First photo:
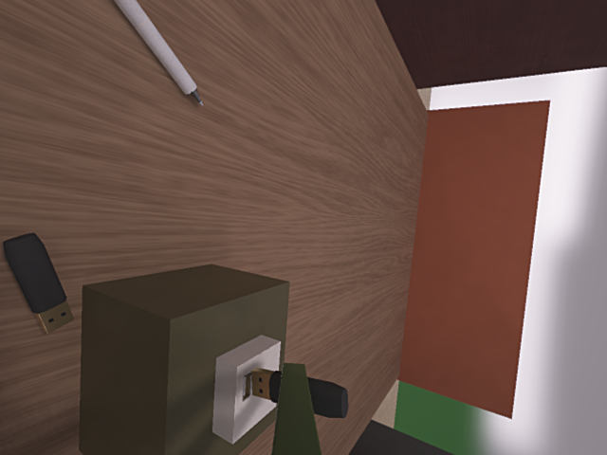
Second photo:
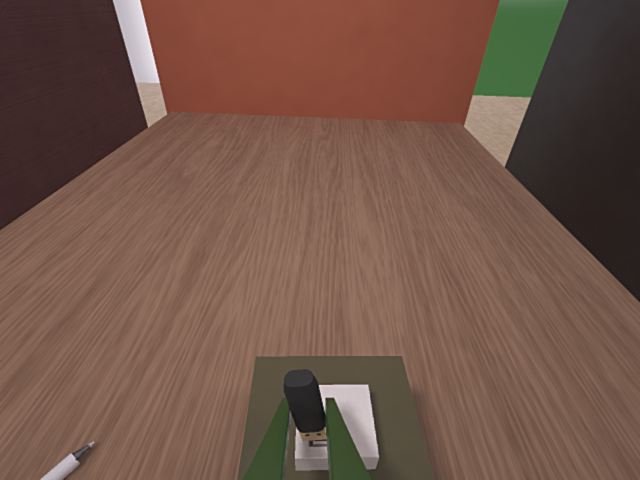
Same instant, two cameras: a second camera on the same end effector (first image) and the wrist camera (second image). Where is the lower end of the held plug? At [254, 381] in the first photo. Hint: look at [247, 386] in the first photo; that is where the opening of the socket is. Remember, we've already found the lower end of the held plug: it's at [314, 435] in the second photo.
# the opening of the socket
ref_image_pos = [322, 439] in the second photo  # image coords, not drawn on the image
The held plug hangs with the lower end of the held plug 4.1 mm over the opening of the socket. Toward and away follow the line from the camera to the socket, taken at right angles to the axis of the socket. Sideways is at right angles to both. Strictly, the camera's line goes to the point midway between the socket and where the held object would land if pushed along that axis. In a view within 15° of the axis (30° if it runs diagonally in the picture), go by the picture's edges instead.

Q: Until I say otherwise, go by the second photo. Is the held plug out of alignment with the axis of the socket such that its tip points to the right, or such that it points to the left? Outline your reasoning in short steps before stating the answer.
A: Tip at [314, 435]
30 mm back along its center line: [305, 401]
If it were straight, that would be at [316, 402]
The difference has a component of 10.9 px to the left
At about 2.41 px/mm, that's 10.9 / 2.41 = 4.5 mm
Its tail end leans asin(4.5 / 30) = 9° that way, so its tip points to the right
So: right
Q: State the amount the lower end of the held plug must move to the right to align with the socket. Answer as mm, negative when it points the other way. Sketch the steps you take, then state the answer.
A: Tip at [314, 435], socket at [322, 439]
Gap along the axis ≈ 4.1 mm
Pushed straight in, it lands at [314, 439]
Its miss has a component of 8.4 px to the left
Scale that way ≈ 2.1 px/mm
Offset = 8.4 / 2.1 = 4.0 mm
So: 4.0
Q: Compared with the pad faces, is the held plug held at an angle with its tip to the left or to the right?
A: right
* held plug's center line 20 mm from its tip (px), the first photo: [288, 389]
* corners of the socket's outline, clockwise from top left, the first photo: [244, 376], [251, 371], [249, 395], [242, 400]
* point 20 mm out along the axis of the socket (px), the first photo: [280, 401]
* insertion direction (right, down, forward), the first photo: [-0.86, -0.10, 0.51]
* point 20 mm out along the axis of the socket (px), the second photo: [324, 419]
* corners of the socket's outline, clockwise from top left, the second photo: [309, 434], [335, 433], [336, 445], [309, 445]
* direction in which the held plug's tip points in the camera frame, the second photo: [0.12, 0.81, 0.58]
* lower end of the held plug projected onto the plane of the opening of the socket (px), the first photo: [247, 378]
